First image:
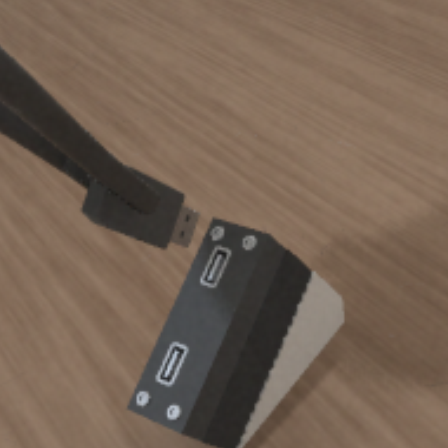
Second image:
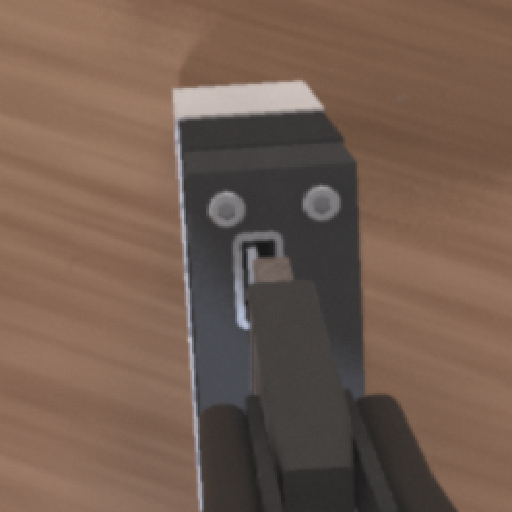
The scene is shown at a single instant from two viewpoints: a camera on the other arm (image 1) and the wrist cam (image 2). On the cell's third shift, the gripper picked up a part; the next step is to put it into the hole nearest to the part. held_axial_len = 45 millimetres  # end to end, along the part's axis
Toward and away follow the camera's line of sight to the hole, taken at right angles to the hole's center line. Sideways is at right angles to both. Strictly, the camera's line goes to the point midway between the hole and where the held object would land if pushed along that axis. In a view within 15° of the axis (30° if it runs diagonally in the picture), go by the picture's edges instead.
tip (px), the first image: [189, 229]
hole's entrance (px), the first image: [215, 266]
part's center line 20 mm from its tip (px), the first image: [152, 212]
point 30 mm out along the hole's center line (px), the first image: [170, 233]
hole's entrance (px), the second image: [259, 280]
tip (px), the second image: [272, 299]
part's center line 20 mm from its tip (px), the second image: [289, 386]
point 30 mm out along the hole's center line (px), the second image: [281, 360]
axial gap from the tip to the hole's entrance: 22 mm
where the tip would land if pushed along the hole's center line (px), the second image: [257, 248]
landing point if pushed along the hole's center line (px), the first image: [221, 253]

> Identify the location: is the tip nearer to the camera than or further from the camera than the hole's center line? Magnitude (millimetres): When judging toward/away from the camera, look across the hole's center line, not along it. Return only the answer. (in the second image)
5 mm nearer

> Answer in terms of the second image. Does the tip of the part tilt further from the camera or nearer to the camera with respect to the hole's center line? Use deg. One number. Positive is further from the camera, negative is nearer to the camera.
-9

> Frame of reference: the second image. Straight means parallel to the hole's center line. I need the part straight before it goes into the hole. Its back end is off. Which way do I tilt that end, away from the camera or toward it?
Toward the camera.

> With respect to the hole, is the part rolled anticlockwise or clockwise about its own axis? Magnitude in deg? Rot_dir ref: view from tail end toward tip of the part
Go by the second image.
0 degrees

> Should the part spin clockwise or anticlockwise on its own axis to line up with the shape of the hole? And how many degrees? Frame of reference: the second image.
0 degrees

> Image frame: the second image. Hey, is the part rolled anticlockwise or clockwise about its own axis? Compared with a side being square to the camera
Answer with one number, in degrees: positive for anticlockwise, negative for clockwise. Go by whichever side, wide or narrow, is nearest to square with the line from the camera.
-8
